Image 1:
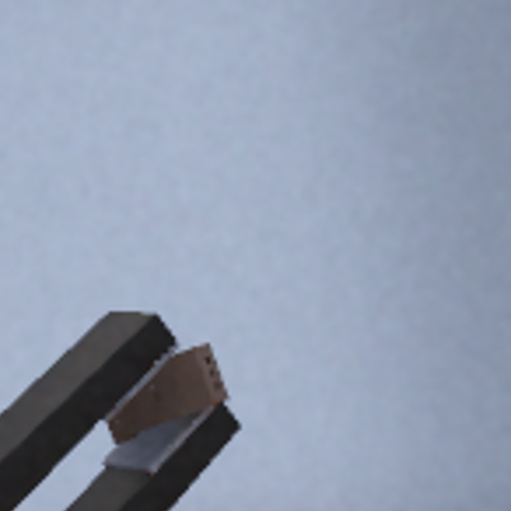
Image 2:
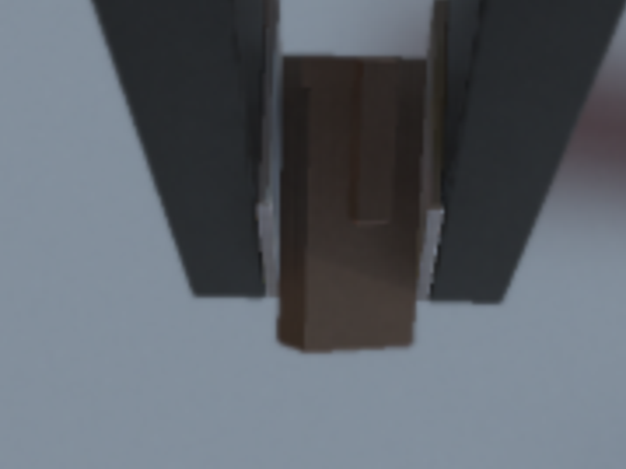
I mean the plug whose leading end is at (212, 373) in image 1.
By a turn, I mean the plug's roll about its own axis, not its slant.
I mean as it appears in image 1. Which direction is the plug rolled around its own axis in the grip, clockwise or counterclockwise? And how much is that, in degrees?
clockwise, 29°
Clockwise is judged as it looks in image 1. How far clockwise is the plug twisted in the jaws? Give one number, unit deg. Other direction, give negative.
29
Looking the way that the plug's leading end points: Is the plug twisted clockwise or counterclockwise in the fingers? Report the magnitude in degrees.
counterclockwise, 29°
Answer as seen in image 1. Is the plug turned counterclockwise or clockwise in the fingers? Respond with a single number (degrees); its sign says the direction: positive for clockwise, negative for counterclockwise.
29
